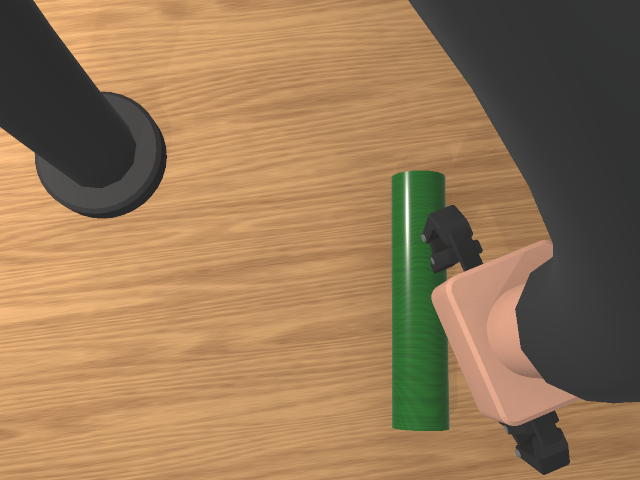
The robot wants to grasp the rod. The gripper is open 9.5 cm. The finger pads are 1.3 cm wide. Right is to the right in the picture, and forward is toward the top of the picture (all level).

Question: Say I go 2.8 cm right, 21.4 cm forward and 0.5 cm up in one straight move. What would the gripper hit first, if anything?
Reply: Nothing
